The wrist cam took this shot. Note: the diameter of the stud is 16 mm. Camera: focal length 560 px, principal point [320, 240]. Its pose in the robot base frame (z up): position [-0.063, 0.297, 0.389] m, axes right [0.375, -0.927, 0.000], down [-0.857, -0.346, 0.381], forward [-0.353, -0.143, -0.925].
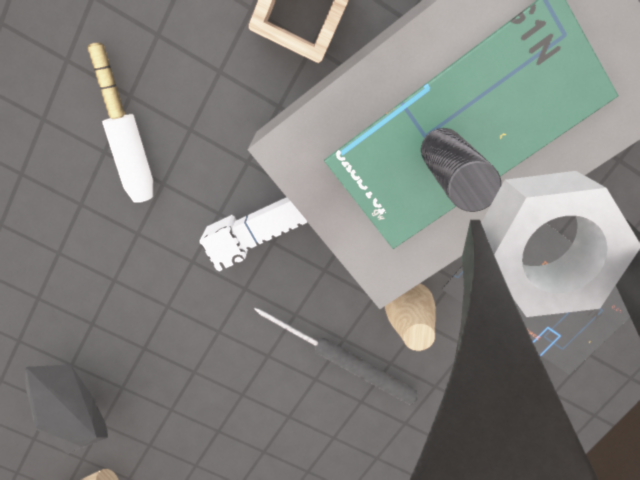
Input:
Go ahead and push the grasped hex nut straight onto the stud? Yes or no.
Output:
No. Shift the grasped hex nut 3.1 mm left and 2.6 mm down in the image. Then guide it straight on.
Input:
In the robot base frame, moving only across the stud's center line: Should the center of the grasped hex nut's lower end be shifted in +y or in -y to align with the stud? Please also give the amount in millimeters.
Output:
+y, 1.9 mm
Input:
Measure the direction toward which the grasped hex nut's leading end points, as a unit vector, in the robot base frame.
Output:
[-0.02, -0.01, -1.00]
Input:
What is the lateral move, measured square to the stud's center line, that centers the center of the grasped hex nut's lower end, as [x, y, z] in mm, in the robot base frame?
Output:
[-3.6, 1.9, 0.0]
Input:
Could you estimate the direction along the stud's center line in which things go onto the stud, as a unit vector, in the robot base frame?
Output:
[0.00, 0.00, -1.00]
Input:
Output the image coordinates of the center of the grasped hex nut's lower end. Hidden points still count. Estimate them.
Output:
[539, 231]
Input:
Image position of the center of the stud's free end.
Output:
[475, 187]
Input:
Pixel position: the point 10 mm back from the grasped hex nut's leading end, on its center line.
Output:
[557, 248]
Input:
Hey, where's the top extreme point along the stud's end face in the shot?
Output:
[477, 162]
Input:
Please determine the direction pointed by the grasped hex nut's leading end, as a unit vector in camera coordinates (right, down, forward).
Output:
[0.00, -0.36, 0.93]
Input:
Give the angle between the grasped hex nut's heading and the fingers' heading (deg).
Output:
20 degrees
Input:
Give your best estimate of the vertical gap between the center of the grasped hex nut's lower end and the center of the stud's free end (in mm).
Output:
41.5 mm
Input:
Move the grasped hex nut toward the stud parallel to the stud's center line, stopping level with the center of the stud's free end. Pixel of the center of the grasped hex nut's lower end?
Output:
[486, 178]
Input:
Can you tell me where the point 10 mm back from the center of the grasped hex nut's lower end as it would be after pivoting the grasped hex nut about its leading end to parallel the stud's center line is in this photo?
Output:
[557, 249]
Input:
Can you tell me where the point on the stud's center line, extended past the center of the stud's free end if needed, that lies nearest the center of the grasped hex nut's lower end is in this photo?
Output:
[523, 242]
